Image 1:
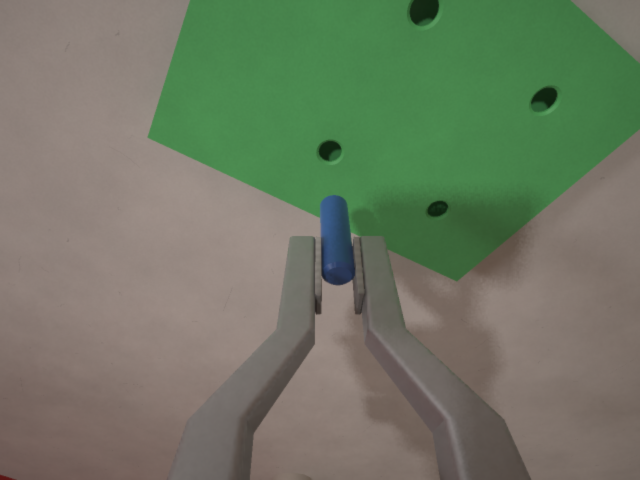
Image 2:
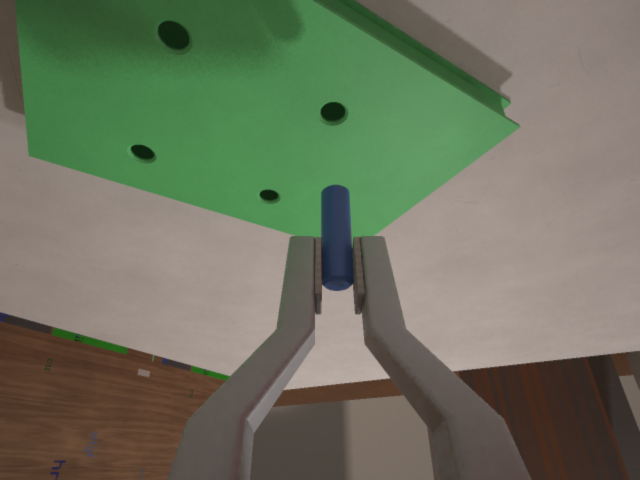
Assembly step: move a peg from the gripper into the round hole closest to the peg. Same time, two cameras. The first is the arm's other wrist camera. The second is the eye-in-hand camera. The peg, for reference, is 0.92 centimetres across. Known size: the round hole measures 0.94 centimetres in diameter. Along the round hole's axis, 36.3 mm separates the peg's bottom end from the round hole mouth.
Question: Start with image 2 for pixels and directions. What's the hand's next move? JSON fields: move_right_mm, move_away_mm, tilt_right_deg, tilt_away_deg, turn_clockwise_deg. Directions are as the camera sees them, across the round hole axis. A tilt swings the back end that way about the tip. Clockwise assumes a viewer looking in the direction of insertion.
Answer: {"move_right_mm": 0.1, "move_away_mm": 0.0, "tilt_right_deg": 0, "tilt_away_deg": 0, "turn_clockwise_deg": 0}
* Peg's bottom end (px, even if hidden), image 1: x=333, y=204
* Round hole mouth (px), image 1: x=330, y=152
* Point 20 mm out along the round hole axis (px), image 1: x=331, y=178
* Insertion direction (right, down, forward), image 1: [0.00, -0.66, 0.75]
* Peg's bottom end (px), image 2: x=335, y=191
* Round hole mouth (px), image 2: x=332, y=113
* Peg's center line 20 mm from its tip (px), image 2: x=336, y=245
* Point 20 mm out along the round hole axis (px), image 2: x=334, y=154
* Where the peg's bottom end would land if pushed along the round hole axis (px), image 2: x=332, y=113
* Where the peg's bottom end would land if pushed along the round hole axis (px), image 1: x=330, y=152
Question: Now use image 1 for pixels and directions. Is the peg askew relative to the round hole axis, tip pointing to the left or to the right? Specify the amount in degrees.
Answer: 0°
